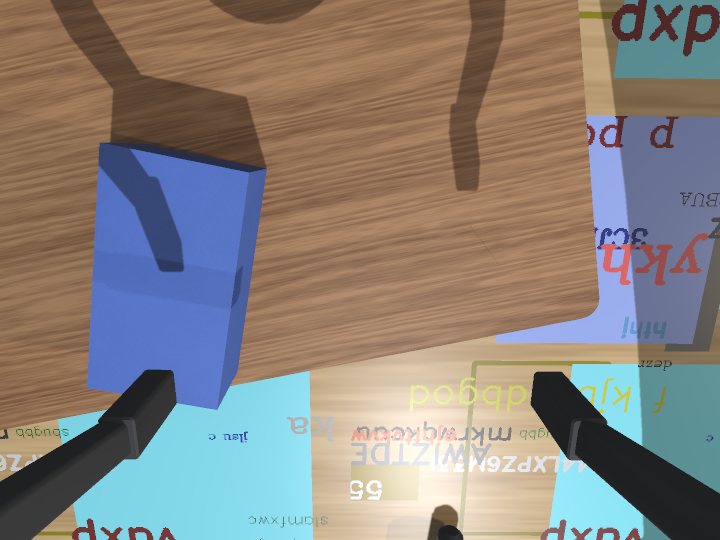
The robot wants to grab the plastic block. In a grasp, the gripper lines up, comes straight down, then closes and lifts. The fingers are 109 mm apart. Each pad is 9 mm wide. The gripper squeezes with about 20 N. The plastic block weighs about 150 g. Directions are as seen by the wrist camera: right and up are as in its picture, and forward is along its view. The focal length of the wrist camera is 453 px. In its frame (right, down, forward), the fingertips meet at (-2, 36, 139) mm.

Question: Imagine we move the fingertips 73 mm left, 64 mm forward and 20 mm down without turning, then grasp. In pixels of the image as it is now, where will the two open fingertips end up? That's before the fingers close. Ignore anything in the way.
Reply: (71, 394) and (315, 395)

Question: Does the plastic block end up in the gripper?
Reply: No.

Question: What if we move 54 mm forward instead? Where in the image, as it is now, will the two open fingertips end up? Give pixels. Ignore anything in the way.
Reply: (227, 354) and (483, 355)

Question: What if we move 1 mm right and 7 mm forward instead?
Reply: (189, 381) and (527, 382)
